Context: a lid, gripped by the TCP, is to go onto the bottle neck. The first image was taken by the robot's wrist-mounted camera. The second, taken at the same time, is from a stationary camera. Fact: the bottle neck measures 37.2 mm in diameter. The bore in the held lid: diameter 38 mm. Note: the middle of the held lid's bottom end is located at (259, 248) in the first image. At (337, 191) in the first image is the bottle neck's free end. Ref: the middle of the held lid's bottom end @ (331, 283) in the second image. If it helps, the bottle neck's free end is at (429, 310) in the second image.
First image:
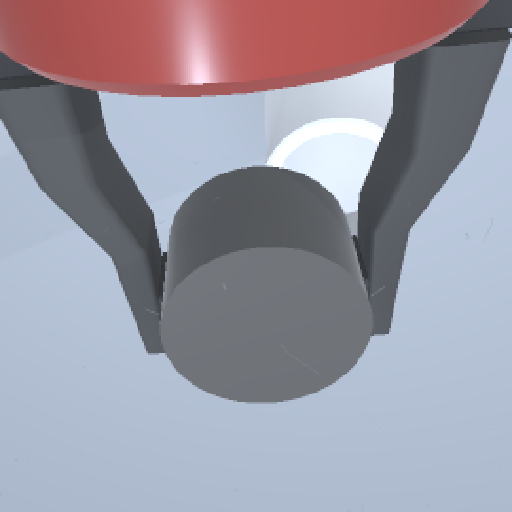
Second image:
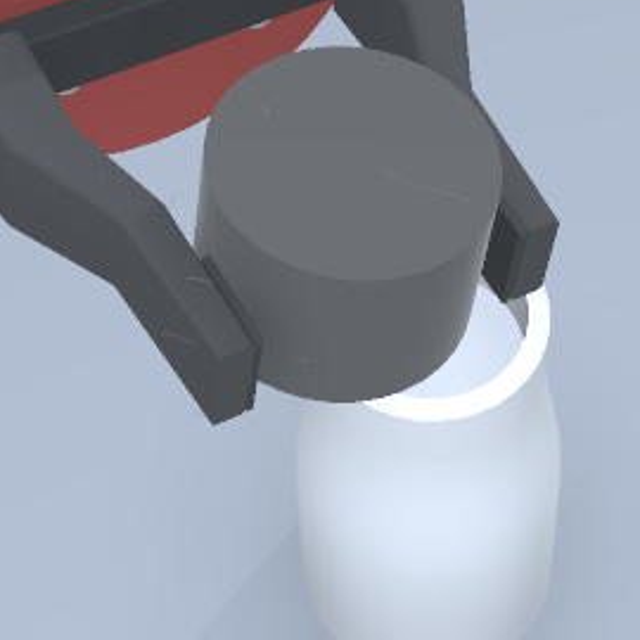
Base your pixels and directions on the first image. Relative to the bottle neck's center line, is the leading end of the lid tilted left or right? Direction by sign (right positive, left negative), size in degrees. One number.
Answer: -8
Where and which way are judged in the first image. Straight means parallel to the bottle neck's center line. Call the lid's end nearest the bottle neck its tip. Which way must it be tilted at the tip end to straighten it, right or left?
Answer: right
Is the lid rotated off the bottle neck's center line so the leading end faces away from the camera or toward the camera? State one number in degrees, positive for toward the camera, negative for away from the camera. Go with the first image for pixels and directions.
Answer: -1
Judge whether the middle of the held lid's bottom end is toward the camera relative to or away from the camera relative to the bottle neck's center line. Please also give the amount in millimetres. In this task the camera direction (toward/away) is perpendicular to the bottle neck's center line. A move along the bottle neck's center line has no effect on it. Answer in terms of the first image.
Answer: away, 3 mm
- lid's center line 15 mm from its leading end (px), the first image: (262, 289)
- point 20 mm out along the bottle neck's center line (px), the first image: (335, 238)
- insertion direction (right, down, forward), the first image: [0.12, -0.70, 0.70]
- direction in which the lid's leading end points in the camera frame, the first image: [-0.03, -0.69, 0.72]
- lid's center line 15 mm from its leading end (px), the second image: (342, 219)
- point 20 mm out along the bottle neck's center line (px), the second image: (430, 239)
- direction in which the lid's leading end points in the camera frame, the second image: [-0.08, 0.70, 0.71]
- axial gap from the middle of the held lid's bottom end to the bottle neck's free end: 23 mm
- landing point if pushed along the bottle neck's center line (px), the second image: (335, 362)
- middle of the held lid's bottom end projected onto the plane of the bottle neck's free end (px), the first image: (268, 194)
